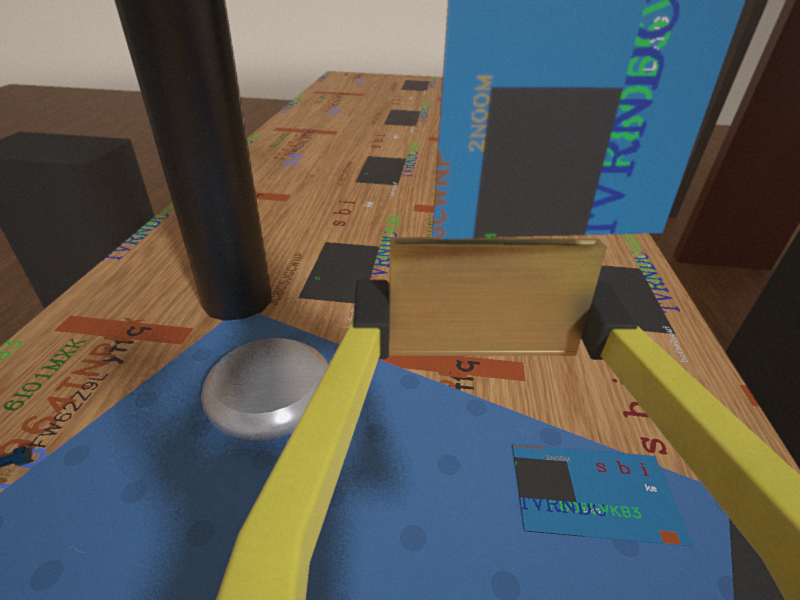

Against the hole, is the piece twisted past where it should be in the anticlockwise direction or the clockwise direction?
anticlockwise

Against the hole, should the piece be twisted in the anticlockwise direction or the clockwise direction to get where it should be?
clockwise

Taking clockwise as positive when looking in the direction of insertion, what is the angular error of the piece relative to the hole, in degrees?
-5°

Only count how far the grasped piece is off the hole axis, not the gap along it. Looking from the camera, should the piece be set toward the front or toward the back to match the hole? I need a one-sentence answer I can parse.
It should be set toward the back.

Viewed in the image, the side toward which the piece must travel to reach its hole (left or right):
Left

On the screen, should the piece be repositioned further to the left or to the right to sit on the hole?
It should be repositioned further to the left.
